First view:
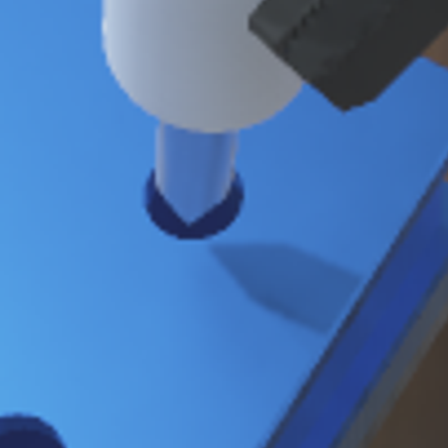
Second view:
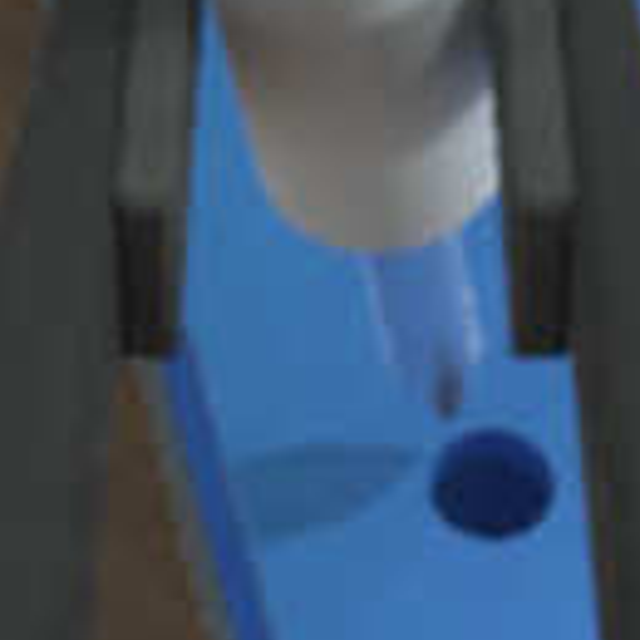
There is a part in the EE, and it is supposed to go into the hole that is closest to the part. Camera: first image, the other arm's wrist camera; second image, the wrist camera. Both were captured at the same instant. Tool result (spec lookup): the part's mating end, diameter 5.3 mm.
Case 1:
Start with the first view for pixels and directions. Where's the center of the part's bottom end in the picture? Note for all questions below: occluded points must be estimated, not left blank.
(188, 218)
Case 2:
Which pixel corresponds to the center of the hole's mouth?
(193, 194)
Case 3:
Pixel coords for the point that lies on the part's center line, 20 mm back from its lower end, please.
(202, 102)
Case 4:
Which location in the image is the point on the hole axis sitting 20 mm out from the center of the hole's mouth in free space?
(167, 61)
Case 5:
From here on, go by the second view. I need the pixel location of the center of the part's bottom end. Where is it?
(448, 417)
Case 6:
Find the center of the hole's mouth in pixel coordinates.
(491, 484)
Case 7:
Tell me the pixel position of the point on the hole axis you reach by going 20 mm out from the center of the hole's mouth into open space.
(504, 297)
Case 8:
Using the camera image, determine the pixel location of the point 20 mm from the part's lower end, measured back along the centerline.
(407, 241)
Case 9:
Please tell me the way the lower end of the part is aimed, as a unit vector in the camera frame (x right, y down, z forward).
[0.14, 0.57, 0.81]
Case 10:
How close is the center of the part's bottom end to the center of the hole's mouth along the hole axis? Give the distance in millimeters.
3 mm
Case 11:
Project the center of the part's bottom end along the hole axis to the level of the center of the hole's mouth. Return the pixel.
(446, 446)
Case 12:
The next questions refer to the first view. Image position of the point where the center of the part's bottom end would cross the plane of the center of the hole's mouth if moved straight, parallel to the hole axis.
(192, 238)
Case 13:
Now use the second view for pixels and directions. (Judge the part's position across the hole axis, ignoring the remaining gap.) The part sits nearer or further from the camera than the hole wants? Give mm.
Further, 2 mm.
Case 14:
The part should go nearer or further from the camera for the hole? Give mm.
Nearer, 2 mm.
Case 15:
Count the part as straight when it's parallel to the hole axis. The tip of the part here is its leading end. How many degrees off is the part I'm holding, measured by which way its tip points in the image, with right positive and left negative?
8°
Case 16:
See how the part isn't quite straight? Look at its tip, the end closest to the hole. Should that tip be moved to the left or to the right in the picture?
Left
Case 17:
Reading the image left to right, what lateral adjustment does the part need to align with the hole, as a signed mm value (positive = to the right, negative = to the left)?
+3 mm
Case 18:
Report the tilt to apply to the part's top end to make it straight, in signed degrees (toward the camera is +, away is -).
-4°
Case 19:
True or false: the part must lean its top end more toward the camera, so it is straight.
False
